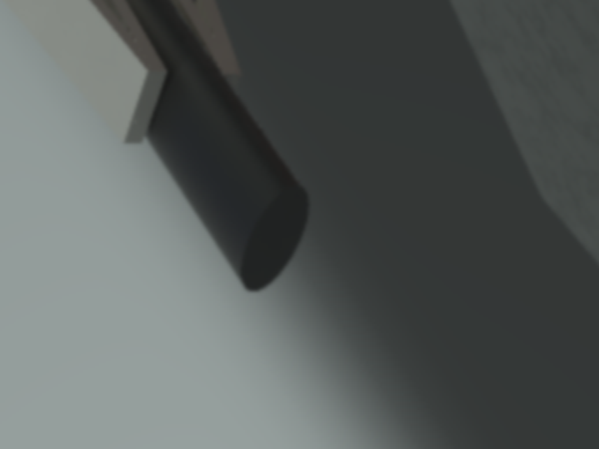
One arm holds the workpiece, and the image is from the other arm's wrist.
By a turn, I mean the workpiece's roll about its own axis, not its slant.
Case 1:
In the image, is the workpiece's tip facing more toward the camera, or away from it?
toward
